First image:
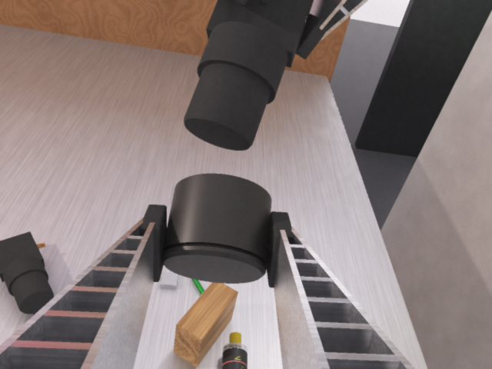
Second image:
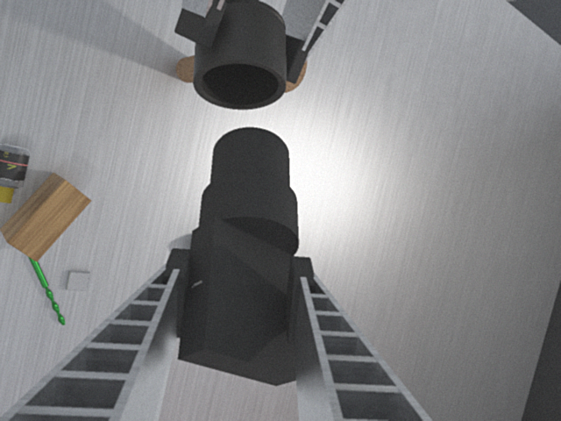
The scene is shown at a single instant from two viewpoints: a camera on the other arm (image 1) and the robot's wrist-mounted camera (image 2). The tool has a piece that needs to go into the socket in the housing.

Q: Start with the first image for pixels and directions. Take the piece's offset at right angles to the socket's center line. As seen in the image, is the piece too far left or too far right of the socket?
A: Too far left
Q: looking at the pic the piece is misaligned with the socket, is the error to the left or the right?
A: to the left
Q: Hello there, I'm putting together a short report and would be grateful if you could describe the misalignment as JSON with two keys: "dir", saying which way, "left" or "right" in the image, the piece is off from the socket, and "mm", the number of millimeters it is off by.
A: {"dir": "left", "mm": 5.7}
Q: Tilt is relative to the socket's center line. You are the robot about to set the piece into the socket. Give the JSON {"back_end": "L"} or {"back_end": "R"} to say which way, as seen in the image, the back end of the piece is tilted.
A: {"back_end": "R"}
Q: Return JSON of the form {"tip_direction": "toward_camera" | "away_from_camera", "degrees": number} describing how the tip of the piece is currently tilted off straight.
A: {"tip_direction": "away_from_camera", "degrees": 14}
